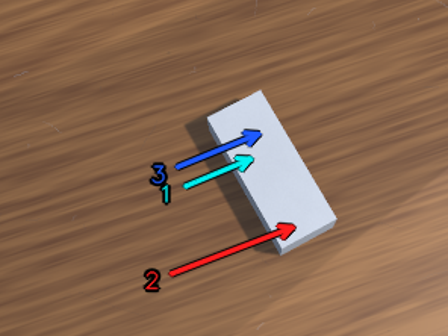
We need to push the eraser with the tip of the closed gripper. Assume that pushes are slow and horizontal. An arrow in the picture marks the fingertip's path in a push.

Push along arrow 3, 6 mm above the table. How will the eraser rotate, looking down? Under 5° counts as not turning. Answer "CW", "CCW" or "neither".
CW
